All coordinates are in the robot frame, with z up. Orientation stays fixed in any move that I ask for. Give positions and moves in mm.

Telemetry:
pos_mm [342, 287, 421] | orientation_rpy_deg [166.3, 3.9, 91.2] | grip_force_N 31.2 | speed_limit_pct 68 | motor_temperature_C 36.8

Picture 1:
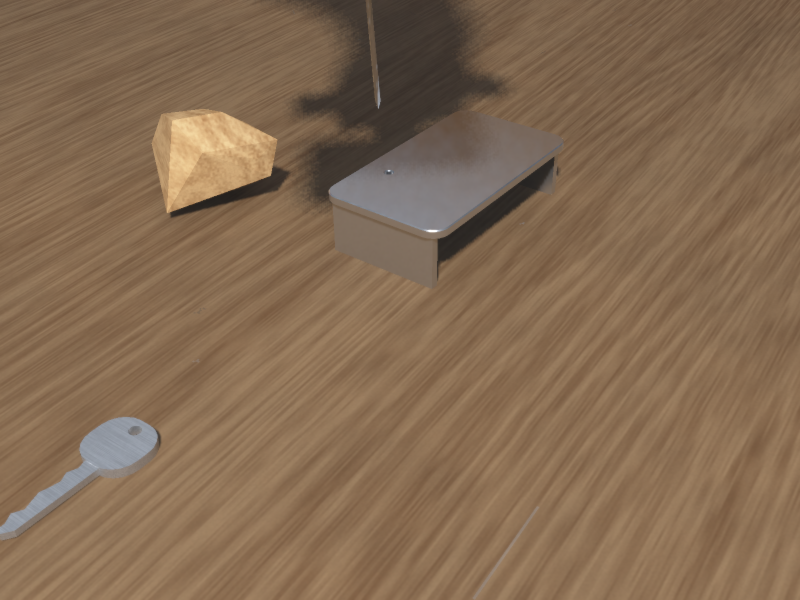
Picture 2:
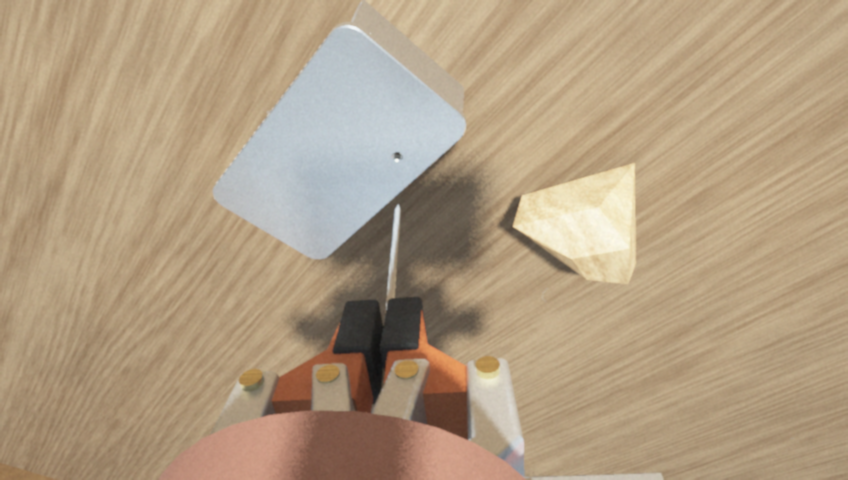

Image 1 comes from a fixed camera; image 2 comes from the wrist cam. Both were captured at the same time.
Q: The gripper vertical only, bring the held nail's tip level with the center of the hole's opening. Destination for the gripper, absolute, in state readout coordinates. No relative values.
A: [342, 287, 395]
